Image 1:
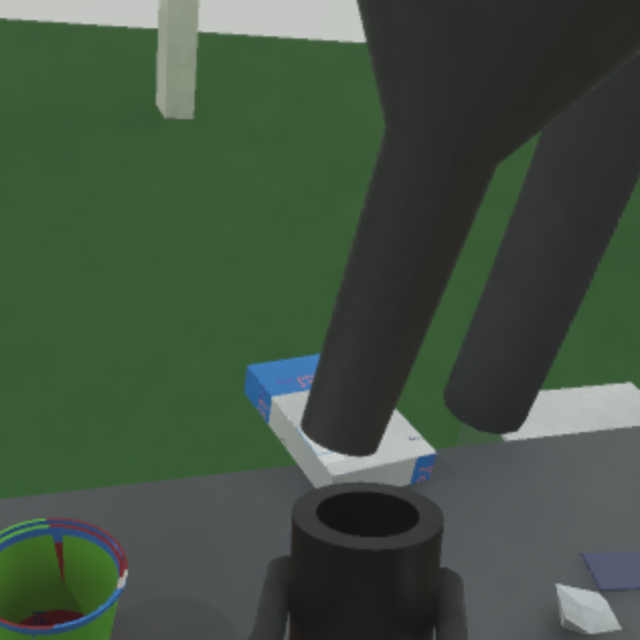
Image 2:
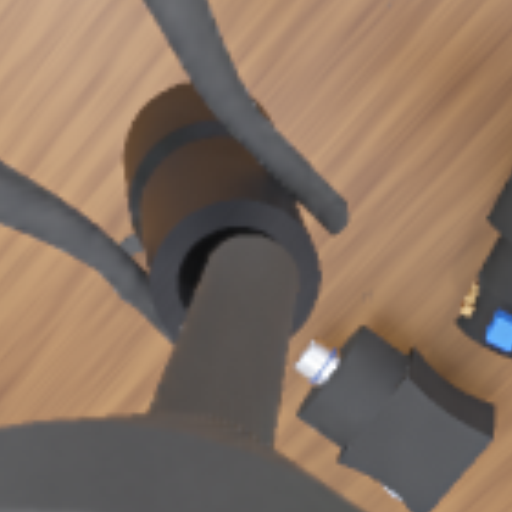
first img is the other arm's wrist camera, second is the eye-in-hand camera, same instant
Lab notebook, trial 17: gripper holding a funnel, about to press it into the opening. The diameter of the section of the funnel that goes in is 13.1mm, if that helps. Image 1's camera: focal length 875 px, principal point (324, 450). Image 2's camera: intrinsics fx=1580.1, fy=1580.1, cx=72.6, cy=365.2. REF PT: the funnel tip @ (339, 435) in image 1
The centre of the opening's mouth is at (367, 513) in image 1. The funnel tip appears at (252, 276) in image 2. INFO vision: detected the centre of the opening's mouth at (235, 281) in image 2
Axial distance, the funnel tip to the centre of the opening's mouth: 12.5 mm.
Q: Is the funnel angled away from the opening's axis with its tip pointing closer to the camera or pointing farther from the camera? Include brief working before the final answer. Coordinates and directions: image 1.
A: If it were straight, the funnel would be seen about 69° from end-on
It's seen about 66° from end-on
Its rear end leans 69 - 66 = 3° closer to the camera, so its tip points farther from the camera
Answer: Farther
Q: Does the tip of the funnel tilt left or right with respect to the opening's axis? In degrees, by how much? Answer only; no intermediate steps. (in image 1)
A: 16° left
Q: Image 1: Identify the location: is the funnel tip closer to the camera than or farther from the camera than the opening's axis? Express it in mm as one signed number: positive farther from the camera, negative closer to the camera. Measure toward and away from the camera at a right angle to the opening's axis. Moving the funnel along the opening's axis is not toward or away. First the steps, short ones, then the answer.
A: Image 1: tip at (339, 435), opening at (367, 513)
Image 2: tip at (252, 276), opening at (235, 281)
Let g be the gap along the axis, d the offset away from image 1's camera, and s the offset to the right in image 1
s ≈ -4.2 mm
In image 1 it looks 9.7 mm out along the axis: 0.9 g + 0.44 d + 0.01 s = 9.7
In image 2 it looks -0.1 mm out along the axis: 0.37 g + 0.8 d + 0.47 s = -0.1
Solving: g = 12.5 mm, d = -3.4 mm
Answer: -3.4
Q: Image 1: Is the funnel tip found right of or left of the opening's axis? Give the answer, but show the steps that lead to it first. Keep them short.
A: Tip at (339, 435), opening at (367, 513)
Gap along the axis ≈ 12.5 mm
Pushed straight in, it lands at (335, 522)
Its miss has a component of 31.4 px left
Scale that way ≈ 7.4 px/mm
Offset = 31.4 / 7.4 = 4.2 mm
Answer: Left
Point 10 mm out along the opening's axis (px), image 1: (371, 445)
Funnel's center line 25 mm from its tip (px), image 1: (404, 250)
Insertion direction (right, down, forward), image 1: [-0.03, 0.93, 0.38]
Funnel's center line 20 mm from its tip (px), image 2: (226, 370)
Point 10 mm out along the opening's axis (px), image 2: (244, 312)
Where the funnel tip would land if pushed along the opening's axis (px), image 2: (240, 239)
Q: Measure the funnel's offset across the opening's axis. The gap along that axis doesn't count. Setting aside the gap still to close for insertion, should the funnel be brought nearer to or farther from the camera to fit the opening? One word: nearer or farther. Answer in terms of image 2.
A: farther
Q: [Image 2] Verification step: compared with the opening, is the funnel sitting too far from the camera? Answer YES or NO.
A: NO
